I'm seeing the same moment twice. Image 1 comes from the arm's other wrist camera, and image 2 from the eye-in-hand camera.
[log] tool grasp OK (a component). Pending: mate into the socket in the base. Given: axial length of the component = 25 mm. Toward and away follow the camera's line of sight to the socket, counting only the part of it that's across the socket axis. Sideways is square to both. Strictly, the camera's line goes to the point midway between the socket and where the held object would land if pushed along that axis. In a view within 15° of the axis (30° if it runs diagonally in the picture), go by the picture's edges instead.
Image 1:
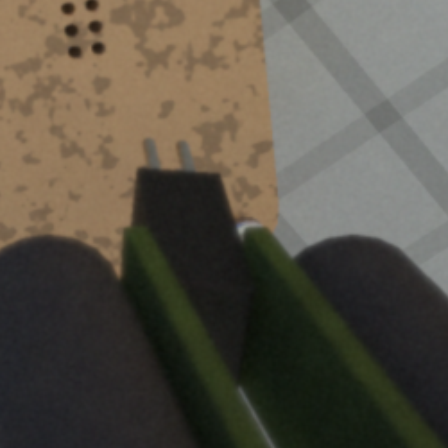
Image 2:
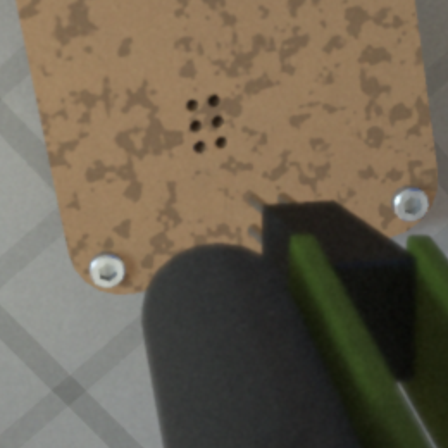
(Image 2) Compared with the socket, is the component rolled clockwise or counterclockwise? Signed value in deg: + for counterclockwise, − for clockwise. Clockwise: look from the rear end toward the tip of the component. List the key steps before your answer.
Across its tip, its midline runs from (267, 262) to (268, 195)
Matched to the socket, that would run from (274, 261) to (261, 196)
So it's rolled about 11° clockwise
Answer: -11

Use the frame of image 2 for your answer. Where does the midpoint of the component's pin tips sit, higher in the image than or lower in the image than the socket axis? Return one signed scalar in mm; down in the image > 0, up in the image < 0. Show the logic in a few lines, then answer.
Tip at (268, 228), socket at (207, 124)
Gap along the axis ≈ 40.4 mm
Pushed straight in, it lands at (190, 118)
Its miss has a component of 6.2 px up in the image
Scale that way ≈ 6.12 px/mm
Offset = 6.2 / 6.12 = 1.0 mm
Answer: -1.0

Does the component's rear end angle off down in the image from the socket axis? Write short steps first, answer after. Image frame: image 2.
Tip at (268, 228)
20 mm back along its center line: (349, 300)
If it were straight, that would be at (331, 319)
The difference has a component of 17.2 px up in the image
At about 9.8 px/mm, that's 17.2 / 9.8 = 1.8 mm
Its rear end leans asin(1.8 / 20) = 5° that way, so its tip points down in the image
Answer: No

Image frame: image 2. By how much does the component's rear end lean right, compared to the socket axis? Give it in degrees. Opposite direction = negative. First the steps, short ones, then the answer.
Tip at (268, 228)
20 mm back along its center line: (349, 300)
If it were straight, that would be at (331, 319)
The difference has a component of 17.9 px right
At about 10.32 px/mm, that's 17.9 / 10.32 = 1.7 mm
Its rear end leans asin(1.7 / 20) = 5° that way, so its tip points left
Answer: 5
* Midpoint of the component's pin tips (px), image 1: (162, 172)
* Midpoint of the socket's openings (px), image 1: (83, 29)
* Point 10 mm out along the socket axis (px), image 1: (93, 55)
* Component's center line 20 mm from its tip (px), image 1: (189, 297)
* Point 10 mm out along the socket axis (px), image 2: (223, 146)
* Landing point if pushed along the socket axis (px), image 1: (100, 35)

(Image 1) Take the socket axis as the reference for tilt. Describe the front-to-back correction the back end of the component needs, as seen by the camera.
Leaning toward the camera

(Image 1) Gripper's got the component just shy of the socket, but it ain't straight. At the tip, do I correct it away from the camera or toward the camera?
Away
